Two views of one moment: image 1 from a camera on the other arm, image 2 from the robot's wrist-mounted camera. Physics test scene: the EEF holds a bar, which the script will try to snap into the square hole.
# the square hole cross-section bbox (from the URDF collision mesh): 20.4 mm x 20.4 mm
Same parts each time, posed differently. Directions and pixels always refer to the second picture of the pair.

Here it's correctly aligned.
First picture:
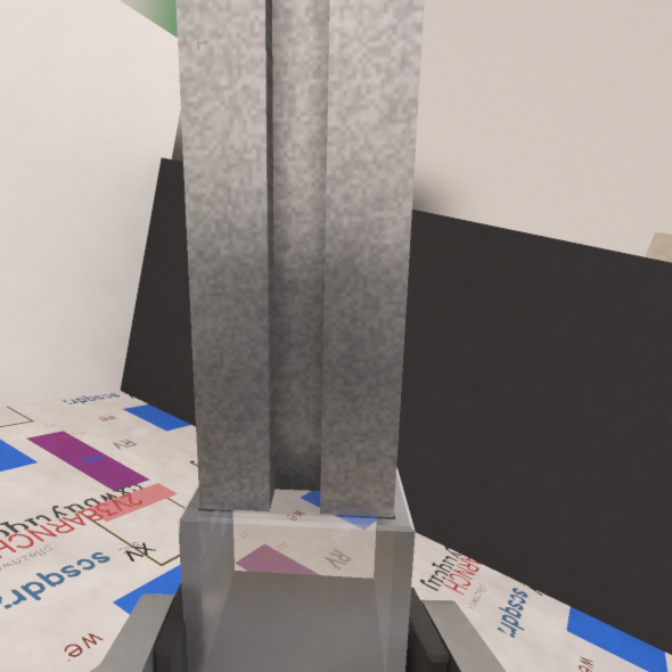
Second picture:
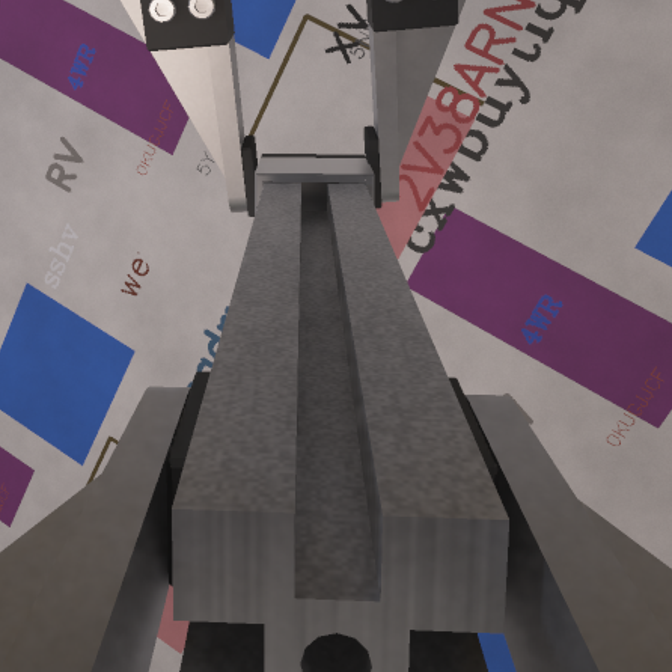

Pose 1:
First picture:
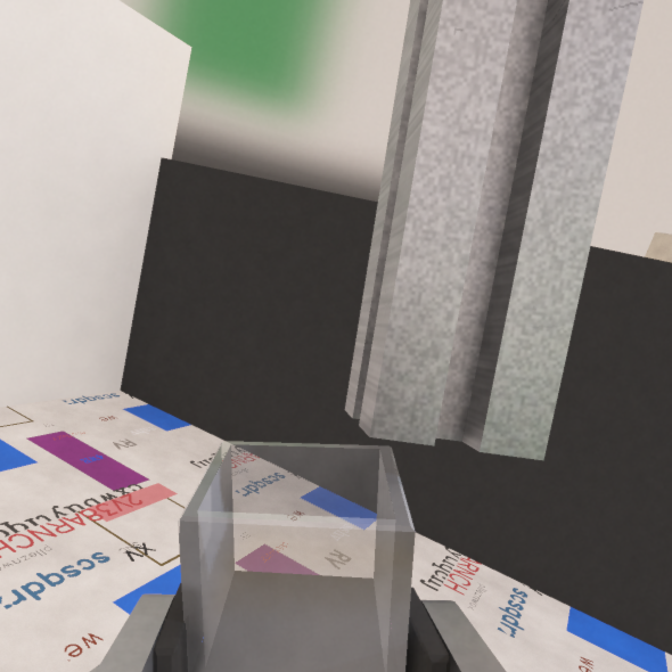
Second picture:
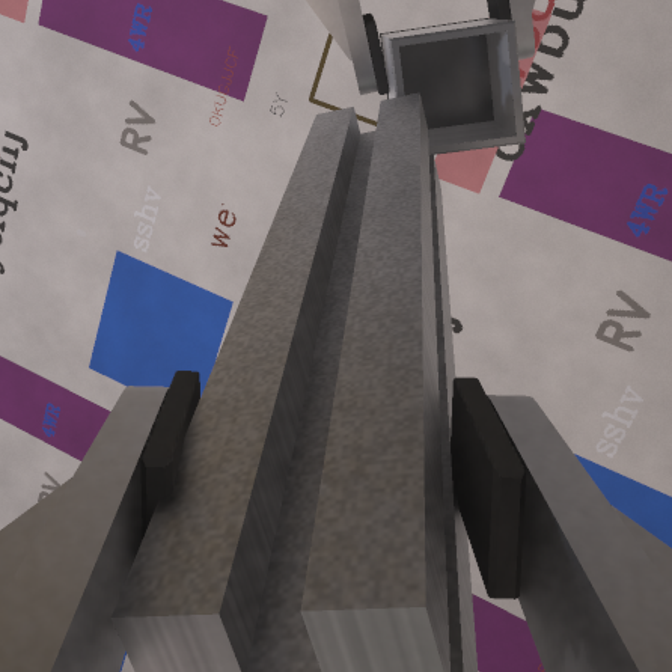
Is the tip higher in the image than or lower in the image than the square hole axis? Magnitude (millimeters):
11.6 mm lower
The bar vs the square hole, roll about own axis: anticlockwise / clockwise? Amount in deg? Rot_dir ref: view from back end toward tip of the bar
6 deg anticlockwise
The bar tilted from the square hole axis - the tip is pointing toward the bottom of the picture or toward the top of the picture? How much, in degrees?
10 deg up

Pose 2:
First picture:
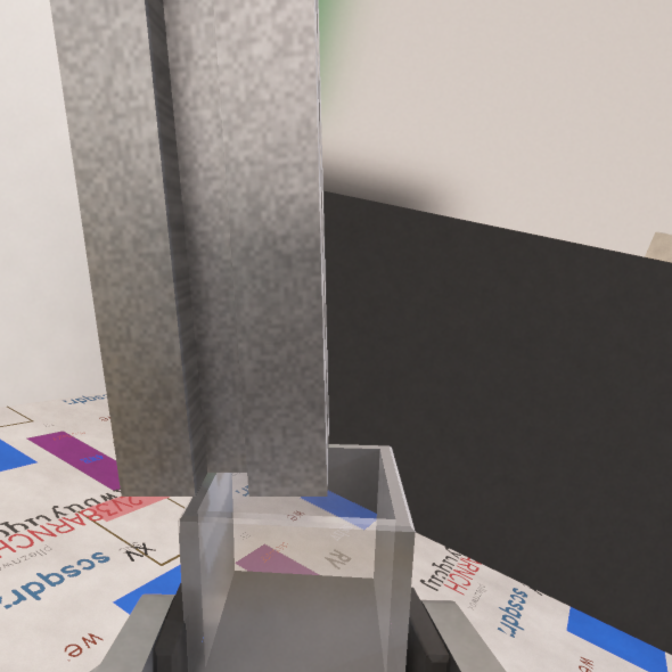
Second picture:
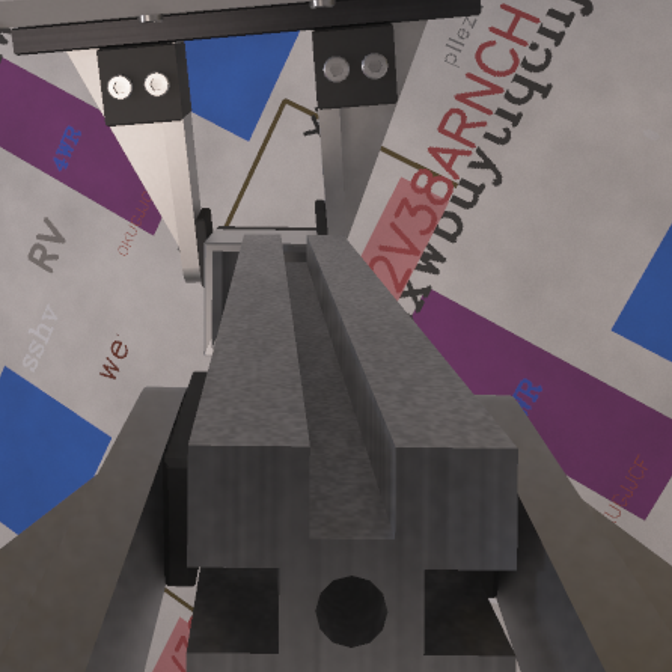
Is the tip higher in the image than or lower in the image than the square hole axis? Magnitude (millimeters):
4.3 mm higher
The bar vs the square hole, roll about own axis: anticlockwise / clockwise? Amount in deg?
0 deg
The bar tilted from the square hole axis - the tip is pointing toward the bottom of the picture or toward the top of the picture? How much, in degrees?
1 deg down
